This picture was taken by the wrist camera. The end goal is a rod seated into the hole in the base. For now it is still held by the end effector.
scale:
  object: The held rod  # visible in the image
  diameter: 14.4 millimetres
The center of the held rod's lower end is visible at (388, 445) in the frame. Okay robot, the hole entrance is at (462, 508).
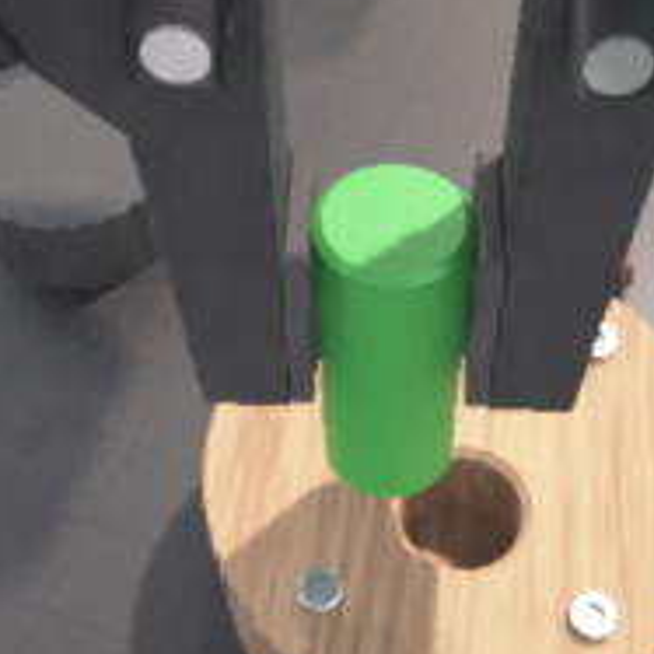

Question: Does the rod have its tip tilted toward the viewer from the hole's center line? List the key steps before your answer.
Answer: If it were straight, the rod would be seen about 27° from end-on
It's seen about 32° from end-on
Its top leans 32 - 27 = 5° away from the viewer, so its tip points toward the viewer
Answer: Yes
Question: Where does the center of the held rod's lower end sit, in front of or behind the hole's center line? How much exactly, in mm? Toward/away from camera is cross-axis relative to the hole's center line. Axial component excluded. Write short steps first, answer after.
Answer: Tip at (388, 445), hole at (462, 508)
Gap along the axis ≈ 11.8 mm
Pushed straight in, it lands at (387, 490)
Its miss has a component of 10.9 px away from the viewer
Scale that way ≈ 7.66 px/mm
Offset = 10.9 / 7.66 = 1.4 mm
Answer: Behind, 1.4 mm
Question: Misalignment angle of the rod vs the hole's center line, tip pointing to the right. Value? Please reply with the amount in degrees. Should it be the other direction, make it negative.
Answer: 0
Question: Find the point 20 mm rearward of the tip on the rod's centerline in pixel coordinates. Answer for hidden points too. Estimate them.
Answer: (391, 338)
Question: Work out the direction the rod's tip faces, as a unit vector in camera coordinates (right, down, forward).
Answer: [-0.02, 0.60, 0.80]
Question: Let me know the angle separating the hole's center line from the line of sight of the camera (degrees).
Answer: 25°
